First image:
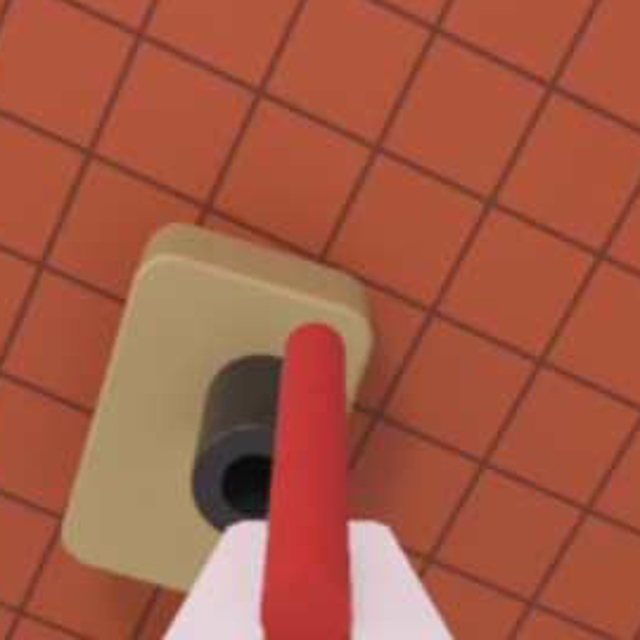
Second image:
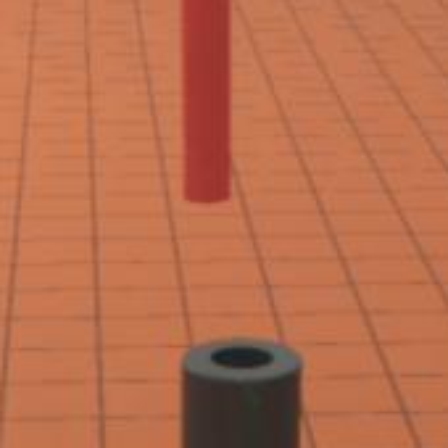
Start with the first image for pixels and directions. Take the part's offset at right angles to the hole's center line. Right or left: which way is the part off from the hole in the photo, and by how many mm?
Right, 7.8 mm
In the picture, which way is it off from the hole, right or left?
right
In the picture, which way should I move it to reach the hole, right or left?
left
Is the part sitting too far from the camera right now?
No
